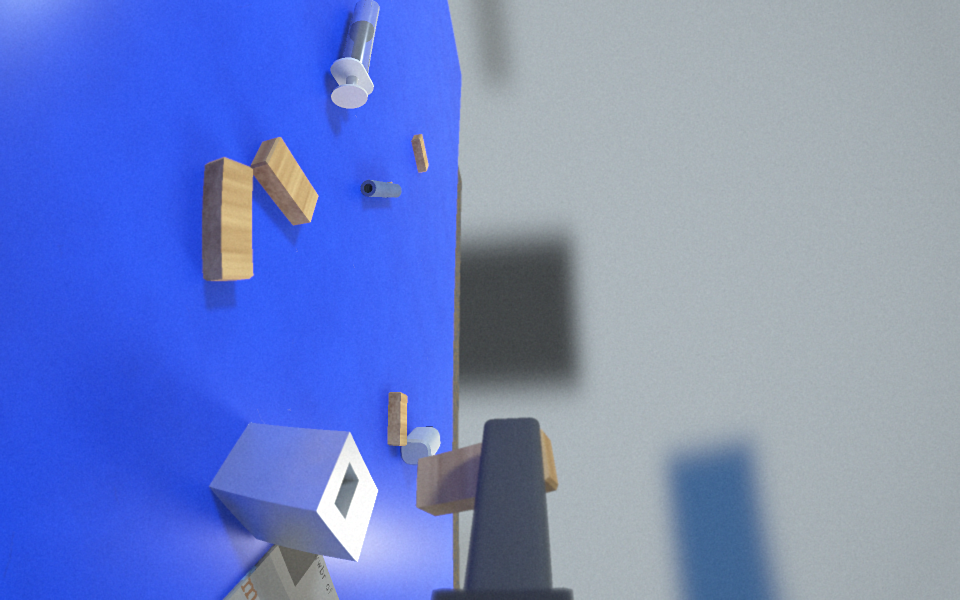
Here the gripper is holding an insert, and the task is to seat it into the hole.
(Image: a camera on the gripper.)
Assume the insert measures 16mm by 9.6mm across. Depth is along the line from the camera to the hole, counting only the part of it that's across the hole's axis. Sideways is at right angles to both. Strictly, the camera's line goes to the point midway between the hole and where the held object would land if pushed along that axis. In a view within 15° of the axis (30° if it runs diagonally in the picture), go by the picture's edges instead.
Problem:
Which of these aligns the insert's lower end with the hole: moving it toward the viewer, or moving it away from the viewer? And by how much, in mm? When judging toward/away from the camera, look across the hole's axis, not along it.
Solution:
Toward, 1.8 mm
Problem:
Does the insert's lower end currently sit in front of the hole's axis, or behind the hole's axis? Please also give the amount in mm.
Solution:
Behind, 1.8 mm
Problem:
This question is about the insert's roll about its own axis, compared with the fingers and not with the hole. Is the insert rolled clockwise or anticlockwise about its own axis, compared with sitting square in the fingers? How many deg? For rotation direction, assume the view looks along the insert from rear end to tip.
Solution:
Anticlockwise, 25°
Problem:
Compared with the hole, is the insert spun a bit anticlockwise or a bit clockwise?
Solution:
anticlockwise
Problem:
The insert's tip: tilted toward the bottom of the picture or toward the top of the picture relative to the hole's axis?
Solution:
Down
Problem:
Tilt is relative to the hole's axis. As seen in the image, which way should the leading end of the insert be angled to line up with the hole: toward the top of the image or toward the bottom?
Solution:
top
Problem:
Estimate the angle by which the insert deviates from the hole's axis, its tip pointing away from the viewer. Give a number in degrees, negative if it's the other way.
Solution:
18
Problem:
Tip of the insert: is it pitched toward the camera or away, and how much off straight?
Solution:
Away, 18°
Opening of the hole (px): [347, 491]
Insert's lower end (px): [423, 488]
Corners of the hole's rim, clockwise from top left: [349, 461], [359, 480], [345, 521], [333, 503]
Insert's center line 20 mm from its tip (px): [482, 475]
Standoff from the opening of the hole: 24.5 mm
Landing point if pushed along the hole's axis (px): [350, 483]
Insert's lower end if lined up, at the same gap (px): [421, 497]
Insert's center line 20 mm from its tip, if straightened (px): [490, 489]
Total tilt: 22°
